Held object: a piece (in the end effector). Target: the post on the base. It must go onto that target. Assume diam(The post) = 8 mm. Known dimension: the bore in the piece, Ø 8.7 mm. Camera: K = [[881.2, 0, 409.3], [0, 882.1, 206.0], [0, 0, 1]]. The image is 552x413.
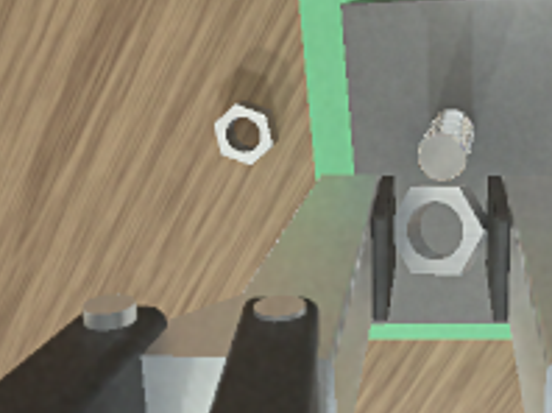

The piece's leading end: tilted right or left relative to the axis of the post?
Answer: right
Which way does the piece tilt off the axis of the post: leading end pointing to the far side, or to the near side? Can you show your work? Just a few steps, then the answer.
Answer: Leading end at (447, 227)
10 mm back along its center line: (428, 232)
If it were straight, that would be at (441, 248)
The difference has a component of 10.8 px to the near side
At about 6.58 px/mm, that's 10.8 / 6.58 = 1.6 mm
Its back end leans asin(1.6 / 10) = 9° that way, so its leading end points to the far side
Final answer: far side
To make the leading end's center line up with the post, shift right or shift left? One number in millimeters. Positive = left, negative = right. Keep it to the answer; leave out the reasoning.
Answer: 4.1
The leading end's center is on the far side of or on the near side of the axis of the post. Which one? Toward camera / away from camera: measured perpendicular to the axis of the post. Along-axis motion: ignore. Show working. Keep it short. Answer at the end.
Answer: Leading end at (447, 227), post at (441, 157)
Gap along the axis ≈ 4.9 mm
Pushed straight on, it lands at (449, 217)
Its miss has a component of 55.0 px to the far side
Scale that way ≈ 6.09 px/mm
Offset = 55.0 / 6.09 = 9.0 mm
Final answer: far side
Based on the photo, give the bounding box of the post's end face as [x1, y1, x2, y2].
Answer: [417, 133, 466, 181]
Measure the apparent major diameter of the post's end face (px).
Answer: 49
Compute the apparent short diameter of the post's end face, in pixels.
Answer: 47
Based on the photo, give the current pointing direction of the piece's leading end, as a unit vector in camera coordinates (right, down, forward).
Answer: [0.31, -0.05, 0.95]
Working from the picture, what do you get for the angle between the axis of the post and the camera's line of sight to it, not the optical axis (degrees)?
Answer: 14
